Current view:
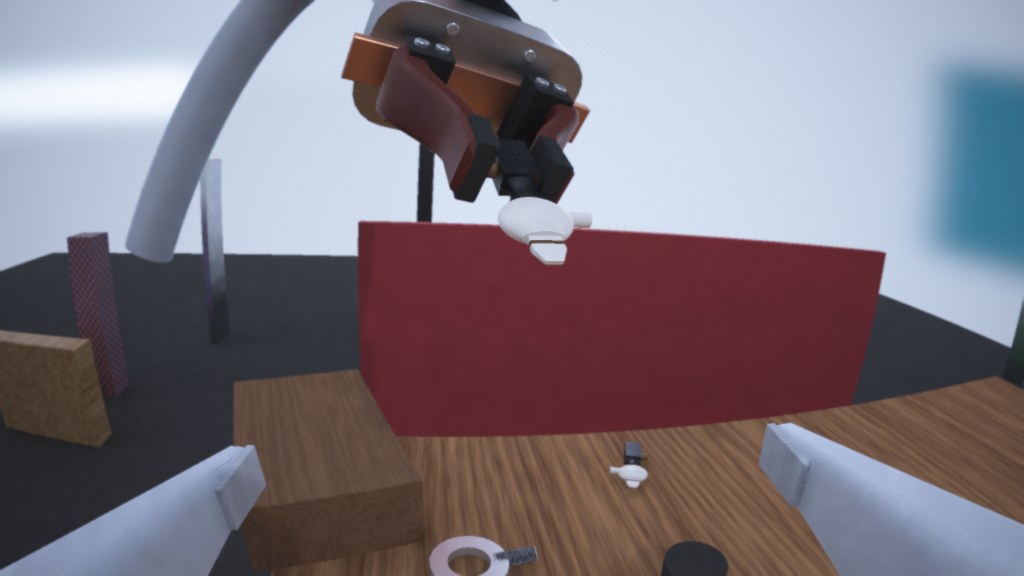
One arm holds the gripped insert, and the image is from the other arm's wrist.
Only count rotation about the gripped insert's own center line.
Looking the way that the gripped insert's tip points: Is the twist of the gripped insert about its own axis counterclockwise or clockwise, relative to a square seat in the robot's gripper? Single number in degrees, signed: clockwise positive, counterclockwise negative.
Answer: +13
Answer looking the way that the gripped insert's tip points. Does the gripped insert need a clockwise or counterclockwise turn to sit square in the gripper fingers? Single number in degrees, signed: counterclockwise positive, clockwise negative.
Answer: +13
